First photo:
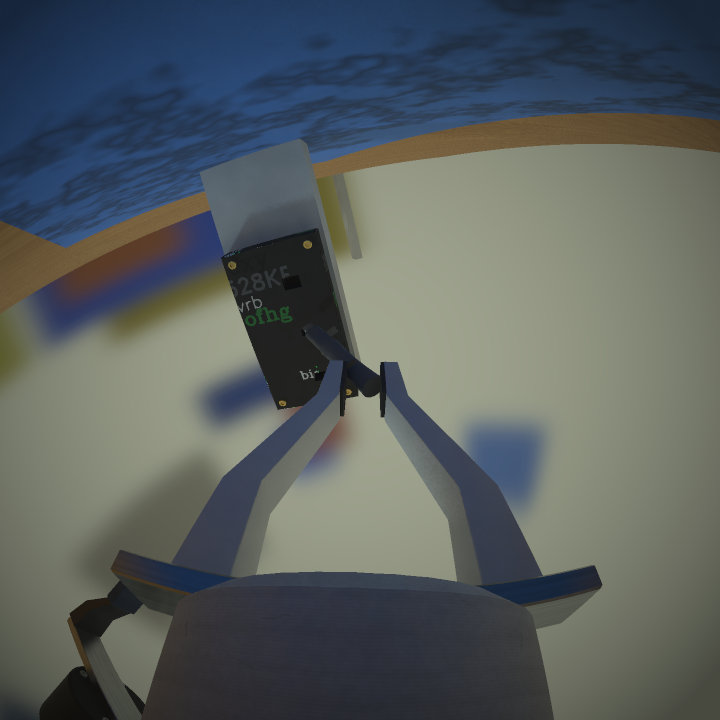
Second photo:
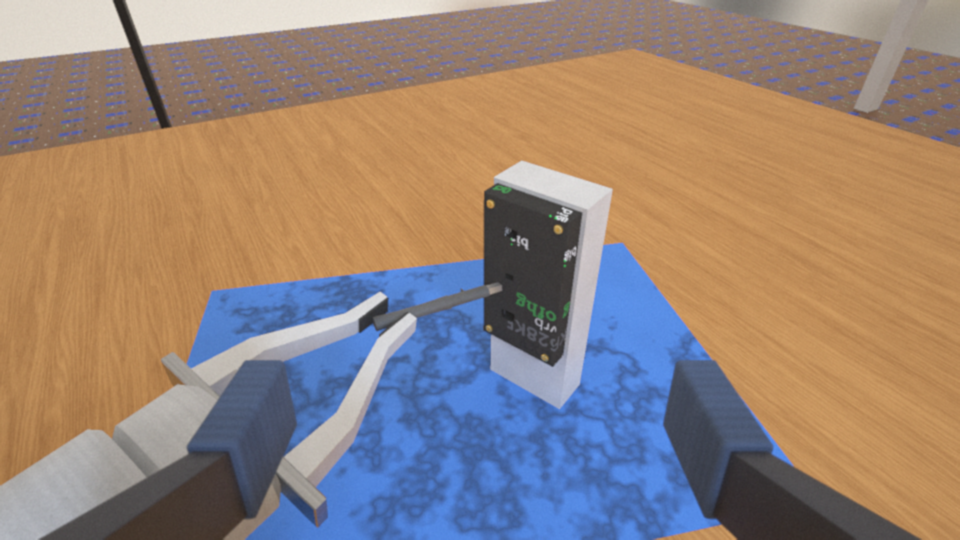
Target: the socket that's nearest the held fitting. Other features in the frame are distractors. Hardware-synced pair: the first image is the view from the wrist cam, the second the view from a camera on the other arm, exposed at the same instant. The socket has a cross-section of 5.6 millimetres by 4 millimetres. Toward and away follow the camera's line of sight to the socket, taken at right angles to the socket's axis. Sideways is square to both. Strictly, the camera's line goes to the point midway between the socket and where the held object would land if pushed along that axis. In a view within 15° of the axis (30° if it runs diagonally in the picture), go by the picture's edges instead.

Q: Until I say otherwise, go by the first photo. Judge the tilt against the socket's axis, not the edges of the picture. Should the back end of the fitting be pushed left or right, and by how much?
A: Left, 22°
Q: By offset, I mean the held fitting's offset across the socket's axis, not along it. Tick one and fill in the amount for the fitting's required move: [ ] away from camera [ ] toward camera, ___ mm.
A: Away from camera, 5.4 mm
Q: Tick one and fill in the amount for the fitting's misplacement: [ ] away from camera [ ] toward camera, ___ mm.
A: Toward camera, 5.4 mm
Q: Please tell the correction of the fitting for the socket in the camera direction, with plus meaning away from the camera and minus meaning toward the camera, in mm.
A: +5.4 mm
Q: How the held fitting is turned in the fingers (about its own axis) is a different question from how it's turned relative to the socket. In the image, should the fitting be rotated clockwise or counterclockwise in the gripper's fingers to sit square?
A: clockwise
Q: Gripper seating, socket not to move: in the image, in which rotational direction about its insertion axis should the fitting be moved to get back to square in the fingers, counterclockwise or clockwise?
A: Clockwise
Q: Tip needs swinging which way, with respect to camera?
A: Toward the camera.
